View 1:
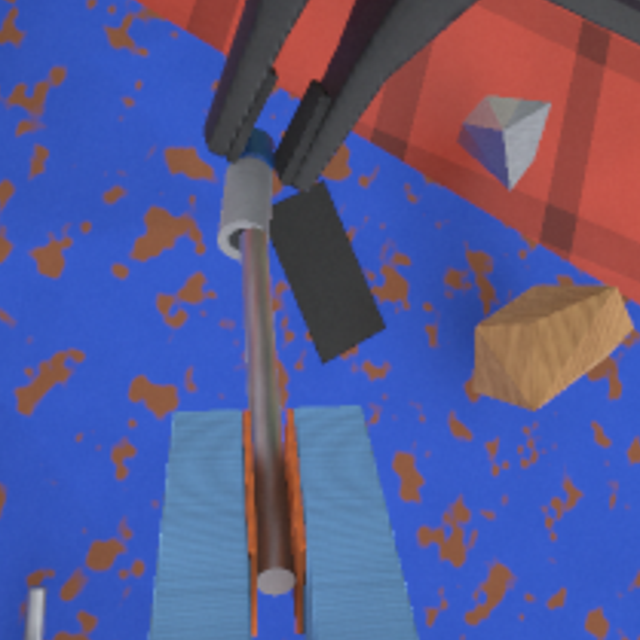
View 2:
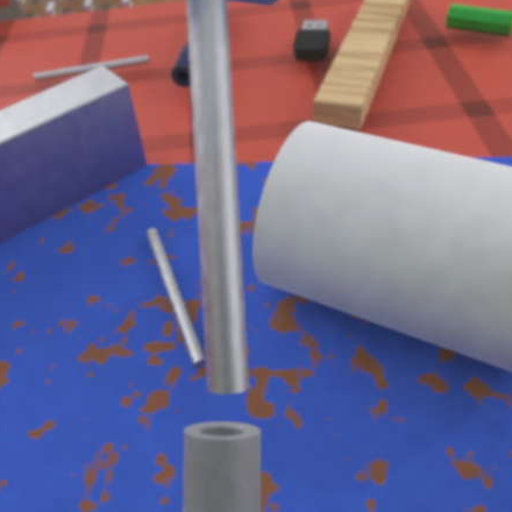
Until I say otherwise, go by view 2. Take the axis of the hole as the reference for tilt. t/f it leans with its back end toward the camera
true
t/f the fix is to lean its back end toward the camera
false
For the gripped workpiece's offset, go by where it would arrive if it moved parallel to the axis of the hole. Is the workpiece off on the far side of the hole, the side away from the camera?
No
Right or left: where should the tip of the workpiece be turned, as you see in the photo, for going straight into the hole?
left
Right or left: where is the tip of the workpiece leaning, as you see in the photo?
right
